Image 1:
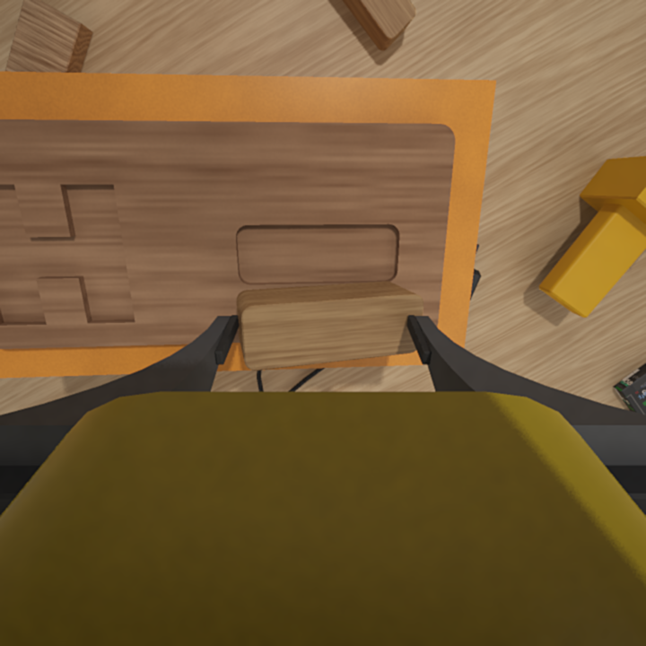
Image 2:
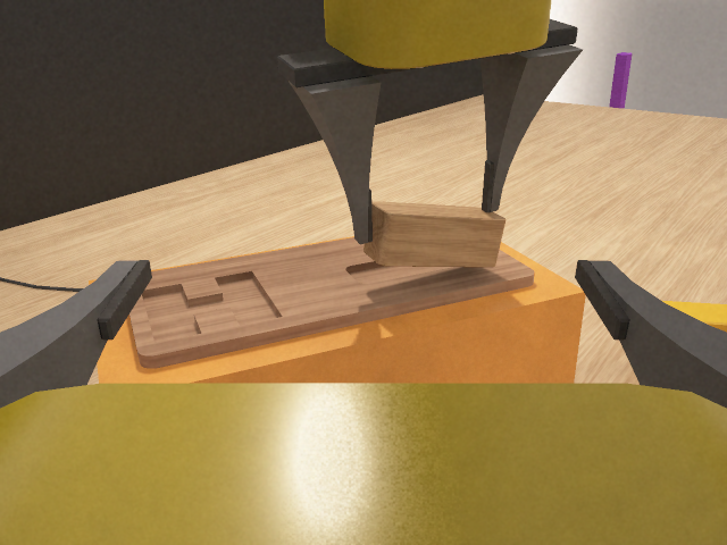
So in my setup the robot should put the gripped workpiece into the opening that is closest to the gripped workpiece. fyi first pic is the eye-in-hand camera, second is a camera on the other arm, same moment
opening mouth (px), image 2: (410, 264)
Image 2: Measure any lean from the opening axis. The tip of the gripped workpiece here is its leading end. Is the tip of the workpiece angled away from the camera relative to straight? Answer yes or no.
no
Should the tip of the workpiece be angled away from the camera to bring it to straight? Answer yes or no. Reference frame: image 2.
yes
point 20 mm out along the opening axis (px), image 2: (411, 221)
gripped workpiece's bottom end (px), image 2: (430, 259)
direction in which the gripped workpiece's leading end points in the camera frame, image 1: [-0.26, -0.29, 0.92]
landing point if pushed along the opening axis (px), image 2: (429, 280)
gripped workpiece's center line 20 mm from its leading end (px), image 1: (337, 330)
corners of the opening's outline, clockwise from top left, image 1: (234, 225), (400, 223), (397, 282), (239, 285)
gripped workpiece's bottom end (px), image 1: (319, 312)
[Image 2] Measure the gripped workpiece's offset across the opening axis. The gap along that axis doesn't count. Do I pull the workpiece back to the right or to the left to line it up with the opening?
left
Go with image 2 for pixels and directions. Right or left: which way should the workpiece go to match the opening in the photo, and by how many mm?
Left, 8.2 mm
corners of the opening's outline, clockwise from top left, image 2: (342, 267), (454, 246), (478, 262), (360, 285)
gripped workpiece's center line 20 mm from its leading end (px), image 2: (439, 212)
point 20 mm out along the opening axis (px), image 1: (323, 265)
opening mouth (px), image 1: (318, 254)
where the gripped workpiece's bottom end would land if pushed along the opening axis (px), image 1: (318, 304)
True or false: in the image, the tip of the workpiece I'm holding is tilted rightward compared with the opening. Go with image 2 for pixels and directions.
False
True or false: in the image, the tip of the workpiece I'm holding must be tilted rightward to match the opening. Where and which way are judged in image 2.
True
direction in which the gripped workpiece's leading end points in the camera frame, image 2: [-0.15, 0.94, 0.32]
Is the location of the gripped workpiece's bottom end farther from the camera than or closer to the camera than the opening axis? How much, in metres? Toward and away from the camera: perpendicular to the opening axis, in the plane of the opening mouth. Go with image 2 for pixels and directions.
closer, 0.0162 m
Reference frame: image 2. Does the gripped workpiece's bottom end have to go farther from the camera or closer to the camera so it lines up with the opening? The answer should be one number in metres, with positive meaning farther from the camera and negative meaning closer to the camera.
0.0162
